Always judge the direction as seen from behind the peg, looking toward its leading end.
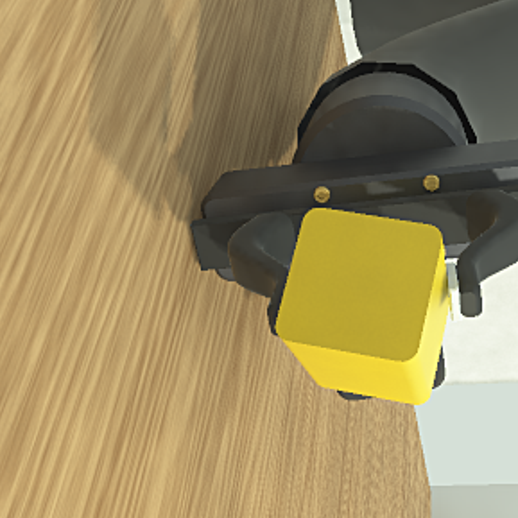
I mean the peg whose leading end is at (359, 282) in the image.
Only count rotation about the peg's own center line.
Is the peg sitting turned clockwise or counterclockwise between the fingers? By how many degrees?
counterclockwise, 17°
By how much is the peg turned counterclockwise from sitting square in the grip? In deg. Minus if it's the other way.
17
